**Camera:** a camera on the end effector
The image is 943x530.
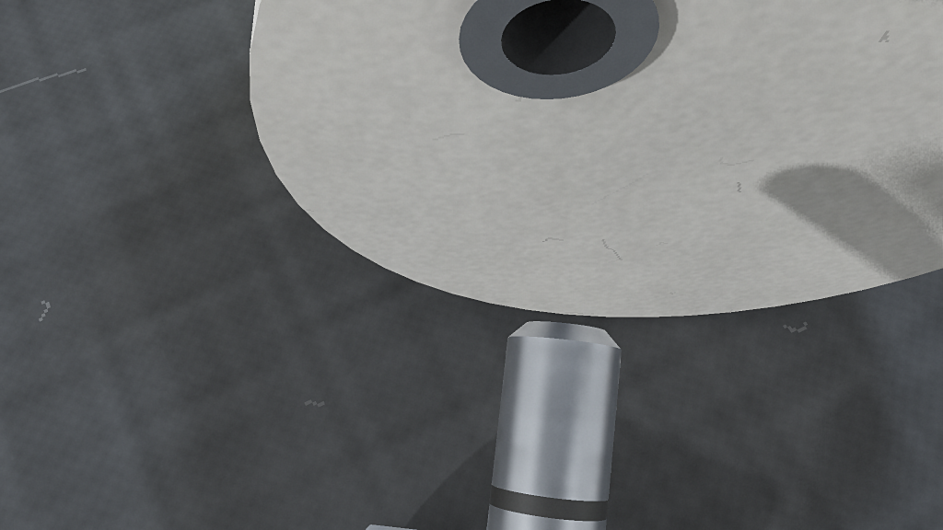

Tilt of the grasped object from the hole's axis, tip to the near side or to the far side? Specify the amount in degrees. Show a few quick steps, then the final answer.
If it were straight, the grasped object would be seen about 70° from end-on
It's seen about 85° from end-on
Its back end leans 85 - 70 = 15° to the far side, so its tip points to the near side
=> Near side, 15°

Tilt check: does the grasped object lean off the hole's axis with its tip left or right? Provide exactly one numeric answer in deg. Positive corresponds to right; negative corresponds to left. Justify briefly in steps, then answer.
Tip at (565, 327)
10 mm back along its center line: (547, 510)
If it were straight, that would be at (580, 510)
The difference has a component of 33.8 px left
At about 19.08 px/mm, that's 33.8 / 19.08 = 1.8 mm
Its back end leans asin(1.8 / 10) = 10° that way, so its tip points right
=> 10

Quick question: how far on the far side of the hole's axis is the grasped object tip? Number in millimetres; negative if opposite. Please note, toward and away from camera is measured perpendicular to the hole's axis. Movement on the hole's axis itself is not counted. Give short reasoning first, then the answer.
Tip at (565, 327), hole at (558, 38)
Gap along the axis ≈ 16.2 mm
Pushed straight in, it lands at (547, 91)
Its miss has a component of 51.3 px to the far side
Scale that way ≈ 10.27 px/mm
Offset = 51.3 / 10.27 = 5.0 mm
=> 5.0

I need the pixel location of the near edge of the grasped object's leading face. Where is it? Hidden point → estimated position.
(563, 322)

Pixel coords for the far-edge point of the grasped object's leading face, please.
(568, 330)

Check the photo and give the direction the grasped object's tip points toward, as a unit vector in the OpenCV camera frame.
[0.12, -0.98, 0.16]
